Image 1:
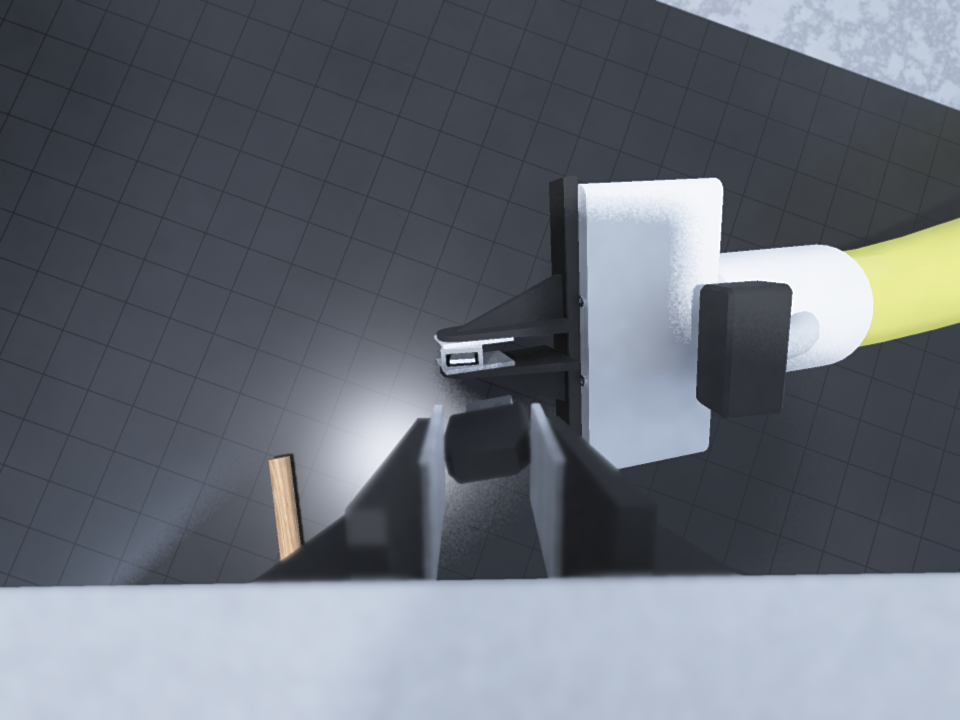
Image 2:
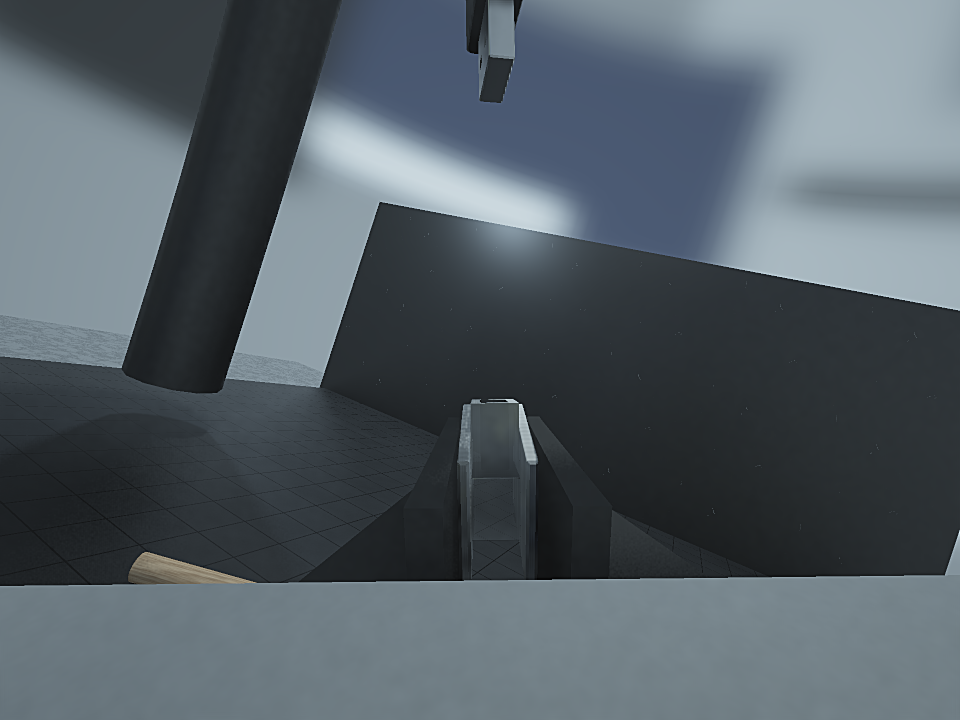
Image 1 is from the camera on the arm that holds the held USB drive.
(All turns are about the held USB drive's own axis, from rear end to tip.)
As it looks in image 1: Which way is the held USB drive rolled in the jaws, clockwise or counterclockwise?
counterclockwise
